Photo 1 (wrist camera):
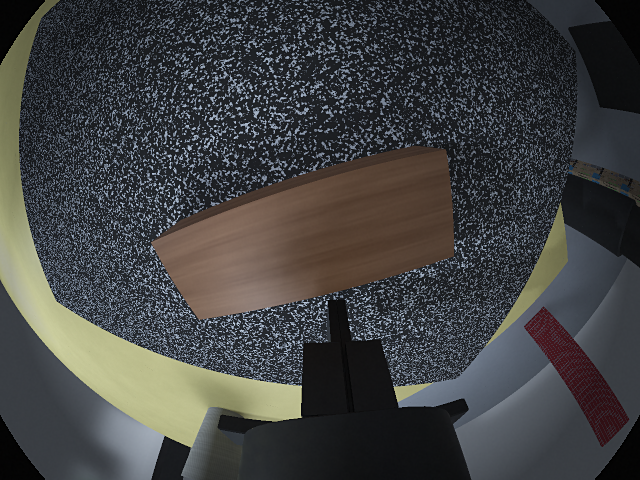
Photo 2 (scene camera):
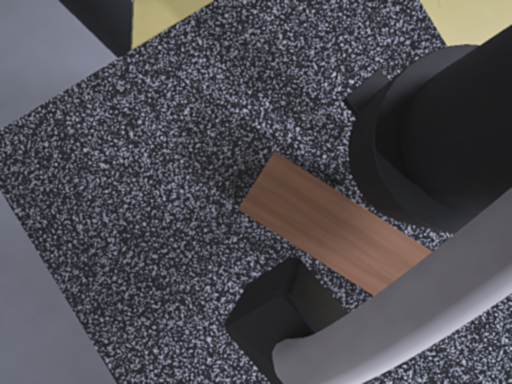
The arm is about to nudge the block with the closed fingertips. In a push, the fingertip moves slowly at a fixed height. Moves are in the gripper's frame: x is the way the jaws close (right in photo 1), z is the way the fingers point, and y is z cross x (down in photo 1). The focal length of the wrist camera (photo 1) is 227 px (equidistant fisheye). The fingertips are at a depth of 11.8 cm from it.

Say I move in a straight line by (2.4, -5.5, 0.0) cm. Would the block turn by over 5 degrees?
Yes.
